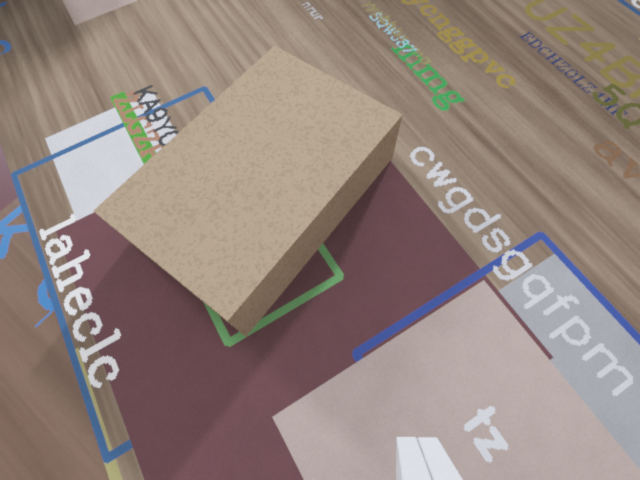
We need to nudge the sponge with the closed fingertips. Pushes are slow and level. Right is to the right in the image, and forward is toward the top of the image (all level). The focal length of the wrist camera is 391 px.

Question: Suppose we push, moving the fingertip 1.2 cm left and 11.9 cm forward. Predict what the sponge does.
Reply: It slides, and turns counterclockwise by about 20° (seen from above).

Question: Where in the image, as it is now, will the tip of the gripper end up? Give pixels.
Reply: (357, 120)

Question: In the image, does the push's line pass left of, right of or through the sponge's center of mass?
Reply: Right of it
